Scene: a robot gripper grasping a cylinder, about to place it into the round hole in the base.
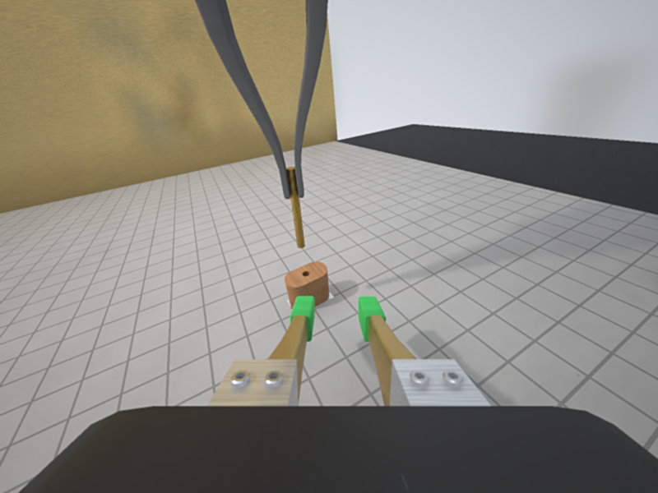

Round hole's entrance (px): (306, 273)
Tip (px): (301, 246)
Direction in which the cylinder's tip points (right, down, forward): [0.04, 0.82, 0.57]
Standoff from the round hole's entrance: 29 mm
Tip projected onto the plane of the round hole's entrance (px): (305, 275)
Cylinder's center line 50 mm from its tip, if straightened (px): (290, 177)
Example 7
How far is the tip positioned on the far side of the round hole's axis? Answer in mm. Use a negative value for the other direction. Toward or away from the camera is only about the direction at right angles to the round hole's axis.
-3
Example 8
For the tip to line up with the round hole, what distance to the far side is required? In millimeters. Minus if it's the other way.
3
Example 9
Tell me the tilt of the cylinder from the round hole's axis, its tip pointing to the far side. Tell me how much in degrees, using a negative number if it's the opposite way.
-3
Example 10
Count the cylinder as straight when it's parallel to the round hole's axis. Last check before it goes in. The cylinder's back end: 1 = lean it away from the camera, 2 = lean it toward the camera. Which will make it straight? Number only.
2
